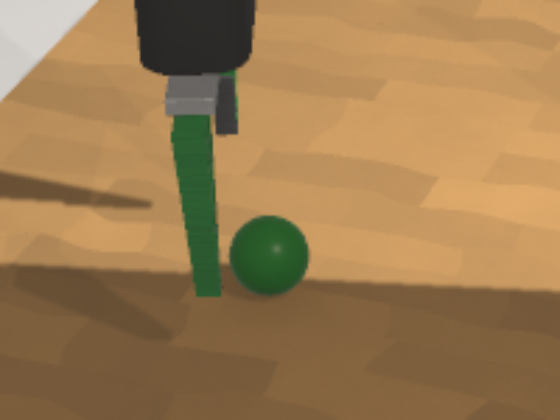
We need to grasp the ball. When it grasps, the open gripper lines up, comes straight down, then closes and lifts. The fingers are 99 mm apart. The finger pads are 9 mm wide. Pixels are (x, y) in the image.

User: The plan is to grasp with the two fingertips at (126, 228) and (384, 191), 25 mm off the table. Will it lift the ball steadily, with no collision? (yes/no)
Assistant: no
